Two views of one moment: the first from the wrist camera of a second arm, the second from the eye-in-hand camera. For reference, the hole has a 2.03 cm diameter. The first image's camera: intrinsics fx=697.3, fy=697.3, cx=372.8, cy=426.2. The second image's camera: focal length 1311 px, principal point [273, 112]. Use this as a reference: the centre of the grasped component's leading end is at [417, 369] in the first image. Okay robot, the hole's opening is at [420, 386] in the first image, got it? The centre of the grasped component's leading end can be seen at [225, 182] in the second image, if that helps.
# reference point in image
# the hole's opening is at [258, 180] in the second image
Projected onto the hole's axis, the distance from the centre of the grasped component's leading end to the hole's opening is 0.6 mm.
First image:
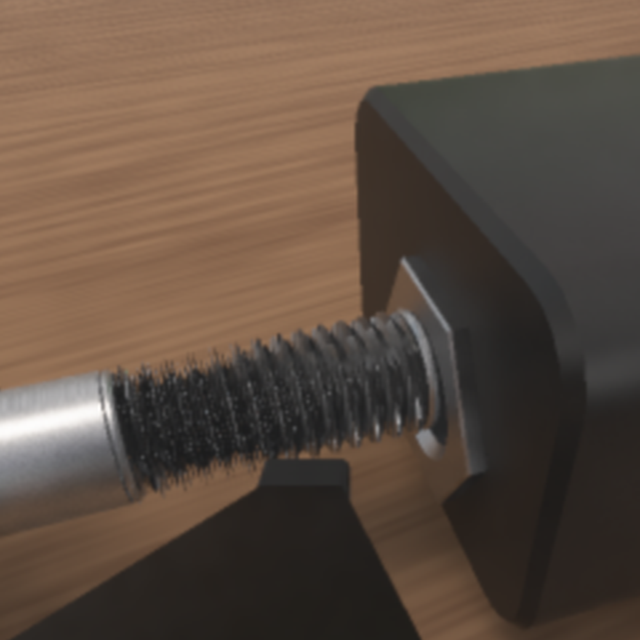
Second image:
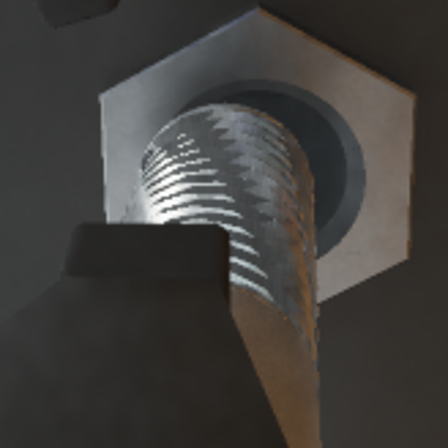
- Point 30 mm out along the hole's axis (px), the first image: [232, 426]
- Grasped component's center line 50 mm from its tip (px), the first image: [83, 445]
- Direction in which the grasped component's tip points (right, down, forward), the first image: [0.95, -0.23, 0.23]
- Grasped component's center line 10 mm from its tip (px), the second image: [221, 217]
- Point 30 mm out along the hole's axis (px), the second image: [252, 313]
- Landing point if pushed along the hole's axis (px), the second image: [226, 180]
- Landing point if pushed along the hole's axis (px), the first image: [420, 368]

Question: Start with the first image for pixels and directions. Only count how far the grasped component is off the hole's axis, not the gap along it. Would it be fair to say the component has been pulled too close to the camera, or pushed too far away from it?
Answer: pulled

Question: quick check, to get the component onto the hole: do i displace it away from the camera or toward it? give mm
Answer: away from the camera, 2 mm

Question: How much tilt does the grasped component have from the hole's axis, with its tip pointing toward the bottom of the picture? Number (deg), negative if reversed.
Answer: -1.3

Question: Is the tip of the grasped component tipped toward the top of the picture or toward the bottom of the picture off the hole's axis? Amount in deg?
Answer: Up, 1.3°

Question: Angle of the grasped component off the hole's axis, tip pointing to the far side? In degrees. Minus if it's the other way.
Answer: 2.2

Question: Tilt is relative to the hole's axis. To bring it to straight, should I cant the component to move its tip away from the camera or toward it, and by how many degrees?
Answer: Tip toward the camera, 2.2°
